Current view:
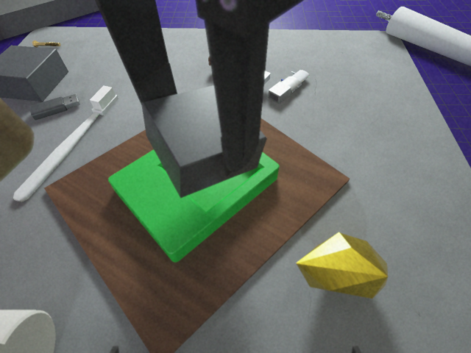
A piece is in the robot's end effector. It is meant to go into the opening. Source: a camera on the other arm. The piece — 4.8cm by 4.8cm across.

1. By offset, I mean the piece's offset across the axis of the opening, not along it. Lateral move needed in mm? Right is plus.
4.4 mm
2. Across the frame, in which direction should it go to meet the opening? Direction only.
right
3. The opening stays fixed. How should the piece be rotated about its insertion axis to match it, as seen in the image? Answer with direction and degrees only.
counterclockwise 12.2 degrees
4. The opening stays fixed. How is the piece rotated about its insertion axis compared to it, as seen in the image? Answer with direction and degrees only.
clockwise 12.2 degrees
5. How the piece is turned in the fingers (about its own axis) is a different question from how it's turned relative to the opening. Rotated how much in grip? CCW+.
-17.5°
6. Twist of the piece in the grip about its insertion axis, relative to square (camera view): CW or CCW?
CW
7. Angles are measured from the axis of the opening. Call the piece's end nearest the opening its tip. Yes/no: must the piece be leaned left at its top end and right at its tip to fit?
yes
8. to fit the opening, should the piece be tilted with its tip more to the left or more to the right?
right
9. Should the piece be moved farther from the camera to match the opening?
Yes
